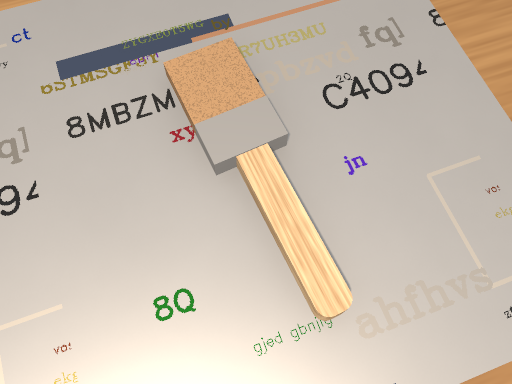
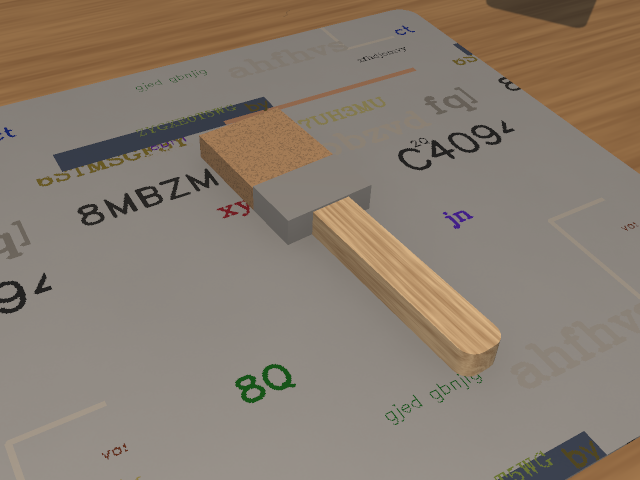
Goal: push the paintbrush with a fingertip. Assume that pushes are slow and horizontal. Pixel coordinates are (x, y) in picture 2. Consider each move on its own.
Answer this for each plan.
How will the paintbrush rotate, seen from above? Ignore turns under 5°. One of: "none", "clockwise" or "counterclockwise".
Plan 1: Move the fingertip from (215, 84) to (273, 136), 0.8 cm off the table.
none
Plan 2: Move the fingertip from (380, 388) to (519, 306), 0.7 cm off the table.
counterclockwise
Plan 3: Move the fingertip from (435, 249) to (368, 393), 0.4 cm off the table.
clockwise
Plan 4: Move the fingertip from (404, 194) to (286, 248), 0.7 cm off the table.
clockwise
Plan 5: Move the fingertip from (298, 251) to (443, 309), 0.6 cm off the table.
counterclockwise
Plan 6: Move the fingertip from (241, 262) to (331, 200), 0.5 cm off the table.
clockwise
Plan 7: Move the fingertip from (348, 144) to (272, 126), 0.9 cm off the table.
counterclockwise
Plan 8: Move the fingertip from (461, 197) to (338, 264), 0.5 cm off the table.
clockwise
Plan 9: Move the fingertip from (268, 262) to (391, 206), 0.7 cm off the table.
counterclockwise
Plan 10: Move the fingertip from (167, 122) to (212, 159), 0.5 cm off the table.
none
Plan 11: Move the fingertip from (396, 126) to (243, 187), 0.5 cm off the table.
counterclockwise
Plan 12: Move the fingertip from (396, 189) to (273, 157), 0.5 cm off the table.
counterclockwise
